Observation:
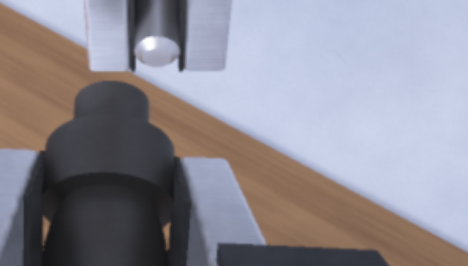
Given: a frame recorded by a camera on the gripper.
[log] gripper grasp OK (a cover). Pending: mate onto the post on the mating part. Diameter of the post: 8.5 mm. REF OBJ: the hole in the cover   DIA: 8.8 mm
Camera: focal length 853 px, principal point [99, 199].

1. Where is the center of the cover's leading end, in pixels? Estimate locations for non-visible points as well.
[111, 103]
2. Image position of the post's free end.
[156, 57]
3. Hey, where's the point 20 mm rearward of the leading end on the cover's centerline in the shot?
[107, 196]
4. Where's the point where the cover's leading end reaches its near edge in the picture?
[111, 79]
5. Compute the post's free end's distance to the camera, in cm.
16.4 cm
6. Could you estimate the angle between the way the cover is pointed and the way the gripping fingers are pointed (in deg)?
41
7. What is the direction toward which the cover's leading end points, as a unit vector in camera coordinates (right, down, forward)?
[0.04, -0.85, 0.52]
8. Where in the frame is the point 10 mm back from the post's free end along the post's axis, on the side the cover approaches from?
[156, 99]
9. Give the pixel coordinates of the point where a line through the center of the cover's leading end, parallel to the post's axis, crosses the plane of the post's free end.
[114, 57]
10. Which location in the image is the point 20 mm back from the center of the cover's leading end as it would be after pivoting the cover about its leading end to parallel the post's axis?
[107, 196]
